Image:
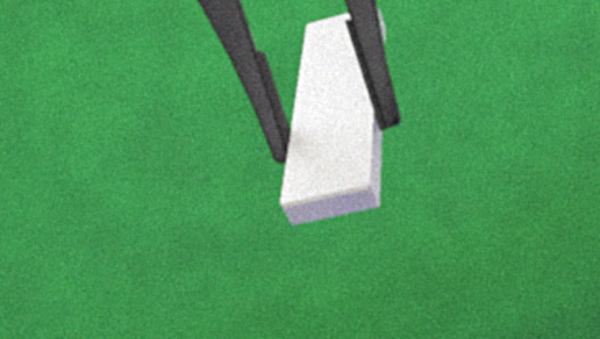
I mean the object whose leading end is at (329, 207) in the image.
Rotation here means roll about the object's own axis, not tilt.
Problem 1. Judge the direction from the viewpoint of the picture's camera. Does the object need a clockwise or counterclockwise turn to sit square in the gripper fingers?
Counterclockwise
